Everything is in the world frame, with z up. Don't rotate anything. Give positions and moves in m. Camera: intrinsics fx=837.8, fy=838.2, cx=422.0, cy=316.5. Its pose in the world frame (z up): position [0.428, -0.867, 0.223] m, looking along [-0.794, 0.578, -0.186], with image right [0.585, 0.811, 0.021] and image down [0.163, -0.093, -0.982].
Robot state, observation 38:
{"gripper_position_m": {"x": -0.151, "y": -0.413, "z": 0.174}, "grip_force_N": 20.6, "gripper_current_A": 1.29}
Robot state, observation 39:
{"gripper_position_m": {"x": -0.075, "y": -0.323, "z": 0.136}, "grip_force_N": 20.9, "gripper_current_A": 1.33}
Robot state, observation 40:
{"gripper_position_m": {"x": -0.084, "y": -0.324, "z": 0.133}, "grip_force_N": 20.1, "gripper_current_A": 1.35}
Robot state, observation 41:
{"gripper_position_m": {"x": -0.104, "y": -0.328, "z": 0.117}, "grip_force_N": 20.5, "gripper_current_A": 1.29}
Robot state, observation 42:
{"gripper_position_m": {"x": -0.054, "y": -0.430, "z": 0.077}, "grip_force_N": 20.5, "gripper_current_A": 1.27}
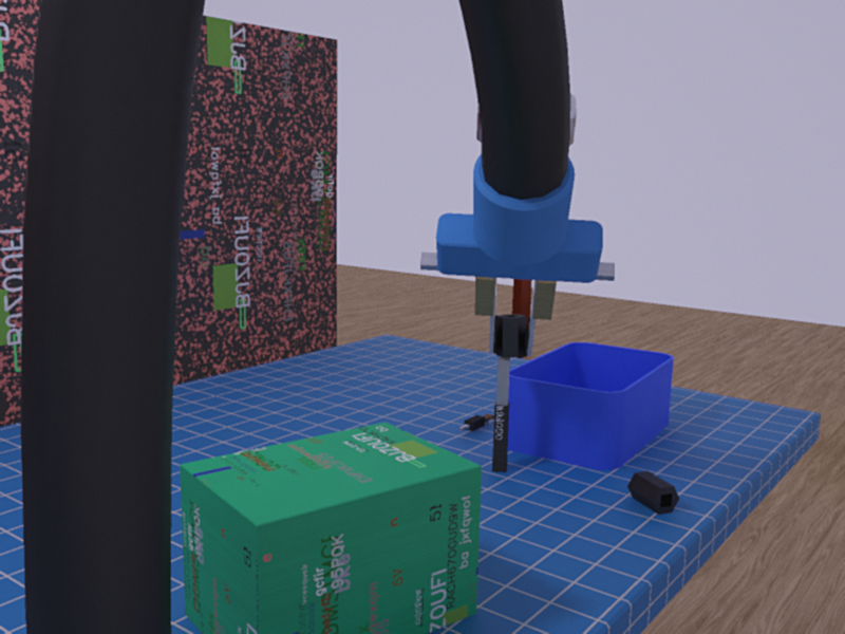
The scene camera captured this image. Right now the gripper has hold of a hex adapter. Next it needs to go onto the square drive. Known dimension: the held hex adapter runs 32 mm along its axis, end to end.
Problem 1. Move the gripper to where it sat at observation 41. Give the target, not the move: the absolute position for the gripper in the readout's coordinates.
{"x": -0.104, "y": -0.328, "z": 0.117}
